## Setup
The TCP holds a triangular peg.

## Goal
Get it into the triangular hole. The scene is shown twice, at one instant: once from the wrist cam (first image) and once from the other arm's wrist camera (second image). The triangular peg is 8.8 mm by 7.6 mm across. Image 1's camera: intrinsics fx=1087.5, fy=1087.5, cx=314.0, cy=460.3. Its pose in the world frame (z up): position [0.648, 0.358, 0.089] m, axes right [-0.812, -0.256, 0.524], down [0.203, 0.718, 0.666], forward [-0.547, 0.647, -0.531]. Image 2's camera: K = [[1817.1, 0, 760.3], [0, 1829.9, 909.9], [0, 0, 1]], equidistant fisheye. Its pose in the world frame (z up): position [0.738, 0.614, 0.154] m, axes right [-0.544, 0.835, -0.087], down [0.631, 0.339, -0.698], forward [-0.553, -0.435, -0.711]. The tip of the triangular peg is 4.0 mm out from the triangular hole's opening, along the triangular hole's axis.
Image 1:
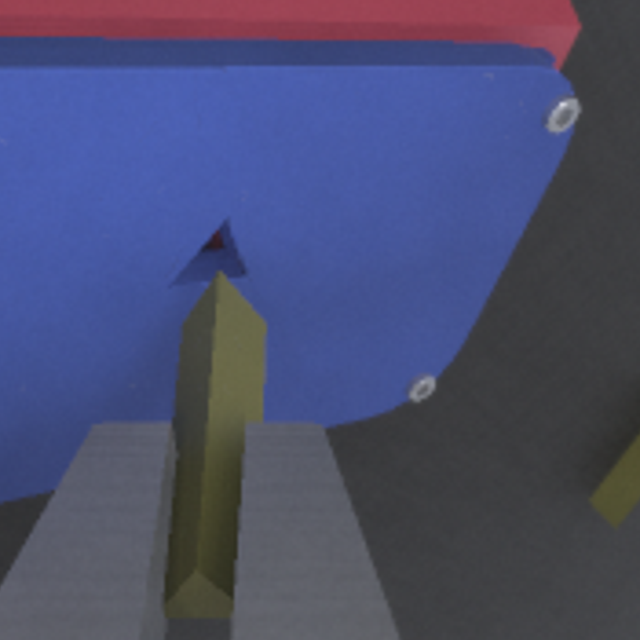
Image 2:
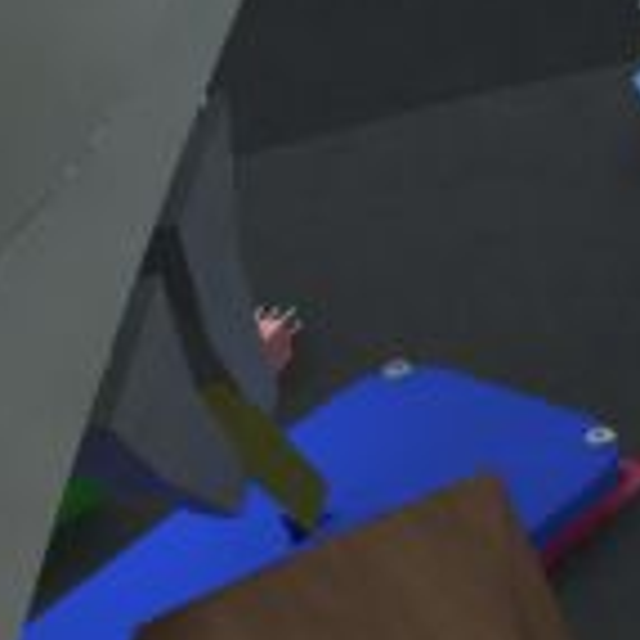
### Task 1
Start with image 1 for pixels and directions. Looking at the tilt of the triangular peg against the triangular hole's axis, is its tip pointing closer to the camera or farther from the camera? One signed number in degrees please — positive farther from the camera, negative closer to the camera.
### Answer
14.8

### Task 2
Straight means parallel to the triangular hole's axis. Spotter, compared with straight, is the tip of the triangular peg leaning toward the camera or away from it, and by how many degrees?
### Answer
Away from the camera, 14.8°

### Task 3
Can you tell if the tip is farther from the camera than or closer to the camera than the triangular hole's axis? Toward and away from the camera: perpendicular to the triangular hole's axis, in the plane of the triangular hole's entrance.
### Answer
Farther

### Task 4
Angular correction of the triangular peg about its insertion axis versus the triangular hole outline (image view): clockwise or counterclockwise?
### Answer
clockwise

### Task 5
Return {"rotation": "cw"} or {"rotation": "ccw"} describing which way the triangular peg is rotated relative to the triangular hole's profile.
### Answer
{"rotation": "ccw"}
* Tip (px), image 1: [222, 306]
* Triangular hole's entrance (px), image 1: [215, 262]
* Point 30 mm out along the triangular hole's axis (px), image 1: [367, 473]
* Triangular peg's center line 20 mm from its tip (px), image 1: [211, 461]
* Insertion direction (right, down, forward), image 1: [-0.50, -0.72, 0.48]
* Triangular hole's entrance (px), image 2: [304, 524]
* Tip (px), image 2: [308, 509]
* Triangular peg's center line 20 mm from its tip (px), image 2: [251, 451]
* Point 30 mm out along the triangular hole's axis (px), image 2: [268, 357]
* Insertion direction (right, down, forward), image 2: [0.02, 0.67, 0.74]
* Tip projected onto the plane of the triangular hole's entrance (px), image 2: [312, 530]
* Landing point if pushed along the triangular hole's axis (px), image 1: [205, 281]
